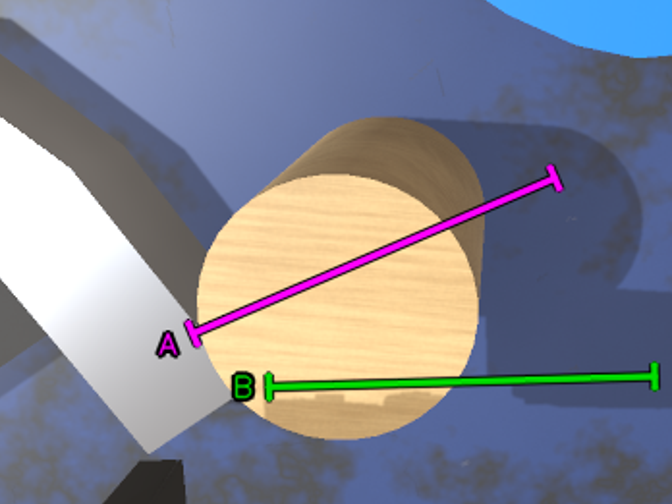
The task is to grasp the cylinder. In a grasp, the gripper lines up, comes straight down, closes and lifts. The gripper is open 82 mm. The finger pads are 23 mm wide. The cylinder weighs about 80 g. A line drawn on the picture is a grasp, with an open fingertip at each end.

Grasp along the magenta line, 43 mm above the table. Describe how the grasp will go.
It's held firmly, and lifts cleanly.
